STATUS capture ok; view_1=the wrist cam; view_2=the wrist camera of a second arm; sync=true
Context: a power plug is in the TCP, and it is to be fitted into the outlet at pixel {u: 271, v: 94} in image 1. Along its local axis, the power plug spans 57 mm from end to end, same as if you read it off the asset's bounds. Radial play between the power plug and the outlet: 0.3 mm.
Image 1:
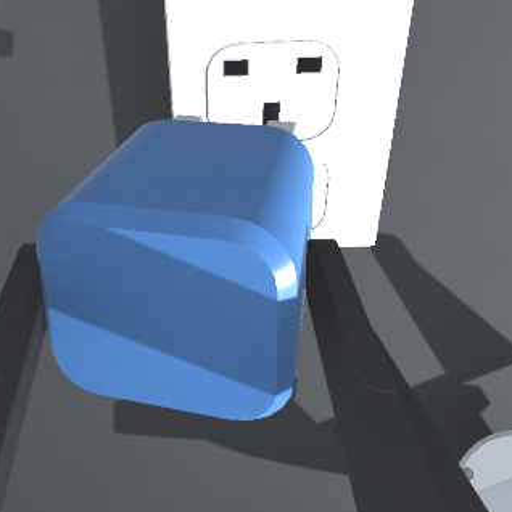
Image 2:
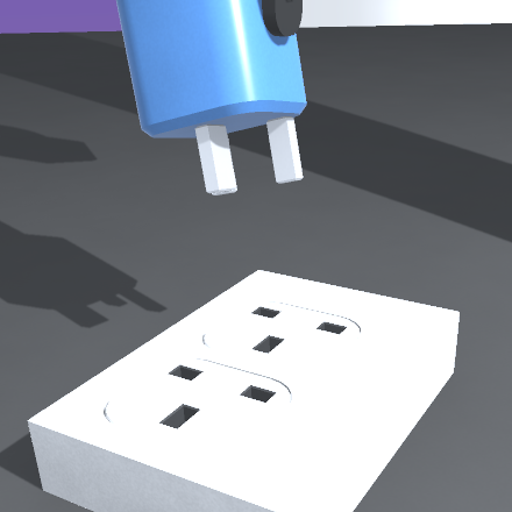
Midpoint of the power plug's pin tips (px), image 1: (235, 162)
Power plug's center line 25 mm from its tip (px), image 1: (210, 213)
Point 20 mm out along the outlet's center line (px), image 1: (282, 128)
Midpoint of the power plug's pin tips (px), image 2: (237, 190)
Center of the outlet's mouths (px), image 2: (282, 333)
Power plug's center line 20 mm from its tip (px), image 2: (224, 113)
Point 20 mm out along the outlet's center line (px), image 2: (280, 267)
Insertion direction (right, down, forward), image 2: [0.01, 0.88, 0.48]
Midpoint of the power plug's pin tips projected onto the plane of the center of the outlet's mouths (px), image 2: (244, 318)
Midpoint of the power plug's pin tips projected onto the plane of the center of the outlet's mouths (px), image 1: (224, 88)

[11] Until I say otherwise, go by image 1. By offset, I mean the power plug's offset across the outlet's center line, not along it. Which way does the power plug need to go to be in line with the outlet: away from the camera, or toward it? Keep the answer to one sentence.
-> It needs to go away from the camera.

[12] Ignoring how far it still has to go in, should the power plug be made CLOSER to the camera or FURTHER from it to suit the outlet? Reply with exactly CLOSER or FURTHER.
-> FURTHER

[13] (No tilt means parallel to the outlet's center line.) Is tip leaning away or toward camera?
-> away

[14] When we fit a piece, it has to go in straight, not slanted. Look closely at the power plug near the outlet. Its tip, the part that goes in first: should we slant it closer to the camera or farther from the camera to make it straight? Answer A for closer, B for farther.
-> A

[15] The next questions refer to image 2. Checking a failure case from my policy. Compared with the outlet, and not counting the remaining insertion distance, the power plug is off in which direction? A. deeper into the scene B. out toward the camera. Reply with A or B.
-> A

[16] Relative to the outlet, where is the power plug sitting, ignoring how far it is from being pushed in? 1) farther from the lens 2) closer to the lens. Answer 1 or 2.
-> 1

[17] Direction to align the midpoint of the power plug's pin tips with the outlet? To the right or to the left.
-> Right

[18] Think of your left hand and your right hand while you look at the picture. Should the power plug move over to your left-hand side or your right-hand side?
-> It should move over to the right-hand side.
